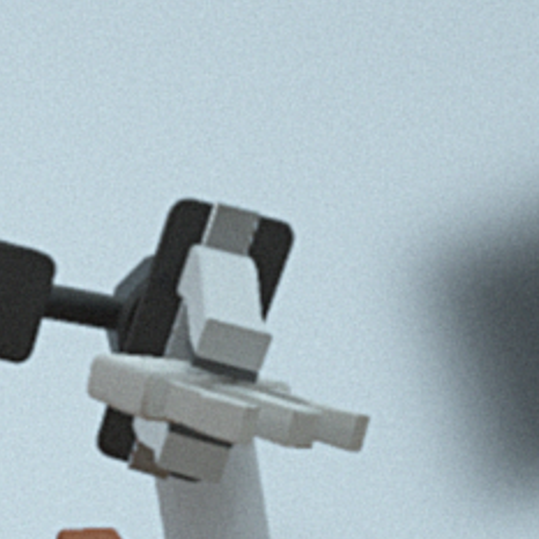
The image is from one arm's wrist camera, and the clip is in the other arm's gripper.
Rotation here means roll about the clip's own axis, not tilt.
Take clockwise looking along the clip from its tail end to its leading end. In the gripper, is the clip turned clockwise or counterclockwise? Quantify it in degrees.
Clockwise, 5°

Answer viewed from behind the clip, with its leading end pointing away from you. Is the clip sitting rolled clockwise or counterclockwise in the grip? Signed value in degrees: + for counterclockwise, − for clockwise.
-5
